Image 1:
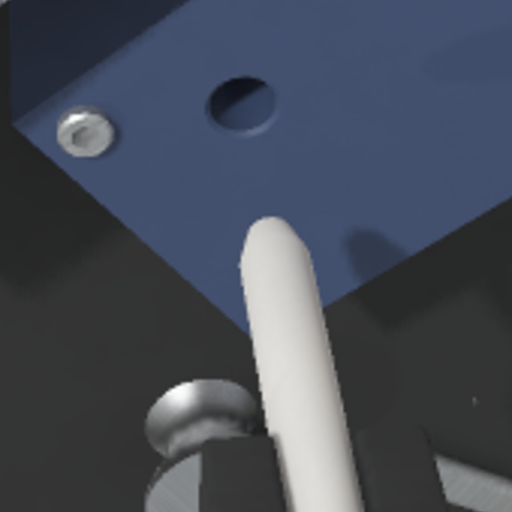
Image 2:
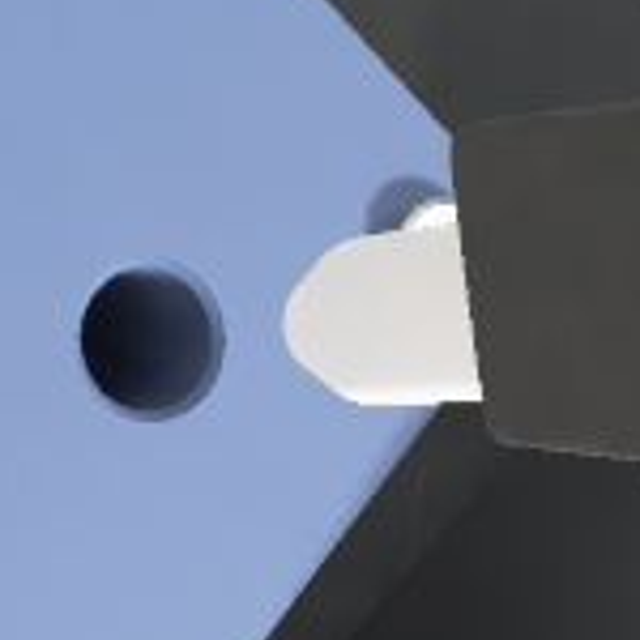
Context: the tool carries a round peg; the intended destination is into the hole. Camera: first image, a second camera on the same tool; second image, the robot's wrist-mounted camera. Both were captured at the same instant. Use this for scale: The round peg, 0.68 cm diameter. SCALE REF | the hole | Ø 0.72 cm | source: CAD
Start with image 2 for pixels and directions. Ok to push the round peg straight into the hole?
Yes. It's lined up and straight, so guide it straight in.
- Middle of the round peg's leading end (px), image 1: [269, 234]
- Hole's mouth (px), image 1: [243, 107]
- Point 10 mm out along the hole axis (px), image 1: [255, 166]
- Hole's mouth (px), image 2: [150, 339]
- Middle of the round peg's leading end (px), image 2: [329, 324]
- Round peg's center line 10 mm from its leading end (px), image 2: [444, 313]
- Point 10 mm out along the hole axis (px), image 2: [230, 330]
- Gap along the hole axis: 20.5 mm
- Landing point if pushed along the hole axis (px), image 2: [149, 342]
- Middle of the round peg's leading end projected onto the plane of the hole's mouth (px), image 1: [244, 106]
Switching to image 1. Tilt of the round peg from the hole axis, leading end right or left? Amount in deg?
0 degrees
